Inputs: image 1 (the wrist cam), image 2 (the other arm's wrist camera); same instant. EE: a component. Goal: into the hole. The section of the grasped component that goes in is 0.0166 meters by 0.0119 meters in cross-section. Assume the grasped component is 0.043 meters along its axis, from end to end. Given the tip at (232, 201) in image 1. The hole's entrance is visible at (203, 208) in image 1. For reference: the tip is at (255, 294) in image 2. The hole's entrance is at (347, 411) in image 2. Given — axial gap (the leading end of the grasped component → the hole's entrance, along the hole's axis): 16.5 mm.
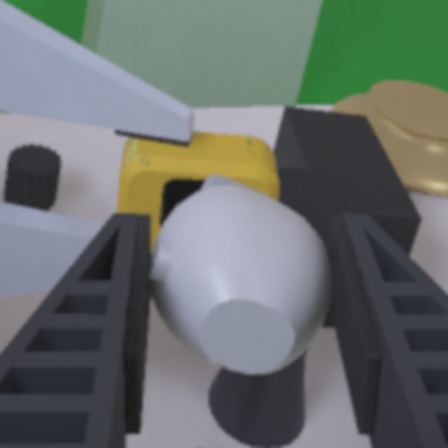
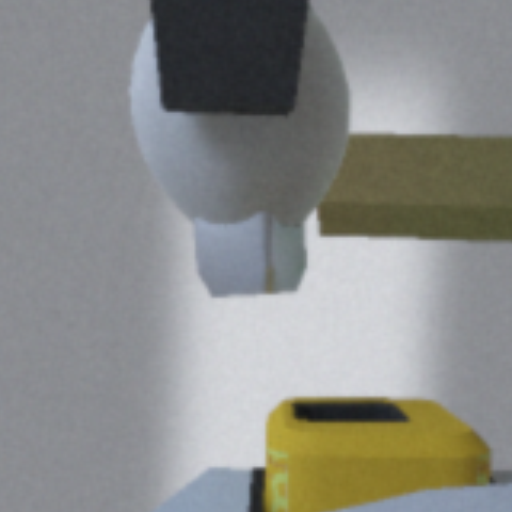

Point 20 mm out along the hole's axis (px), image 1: (204, 261)
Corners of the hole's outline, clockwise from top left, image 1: (166, 179), (245, 186), (239, 235), (162, 230)
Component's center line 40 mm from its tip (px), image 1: (245, 322)
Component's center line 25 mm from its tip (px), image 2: (244, 118)
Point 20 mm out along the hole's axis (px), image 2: (351, 271)
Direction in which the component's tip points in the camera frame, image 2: [0.06, 0.99, 0.15]
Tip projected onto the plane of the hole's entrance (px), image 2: (255, 405)
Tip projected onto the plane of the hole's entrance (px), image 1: (229, 161)

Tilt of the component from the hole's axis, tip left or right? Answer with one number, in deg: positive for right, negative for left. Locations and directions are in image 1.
-1

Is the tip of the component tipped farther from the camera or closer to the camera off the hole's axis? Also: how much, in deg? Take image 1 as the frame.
Farther, 4 deg

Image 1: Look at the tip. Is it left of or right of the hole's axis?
Right

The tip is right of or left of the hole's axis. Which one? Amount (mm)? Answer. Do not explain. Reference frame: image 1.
Right, 6.7 mm

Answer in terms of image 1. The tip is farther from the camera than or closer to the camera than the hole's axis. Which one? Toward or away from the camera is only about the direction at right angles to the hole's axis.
Closer

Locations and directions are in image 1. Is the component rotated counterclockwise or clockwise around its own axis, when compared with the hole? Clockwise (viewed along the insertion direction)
Clockwise

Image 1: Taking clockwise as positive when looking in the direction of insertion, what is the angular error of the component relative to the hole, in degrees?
20°

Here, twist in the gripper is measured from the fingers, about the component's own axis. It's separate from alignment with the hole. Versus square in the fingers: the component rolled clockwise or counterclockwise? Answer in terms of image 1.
Clockwise
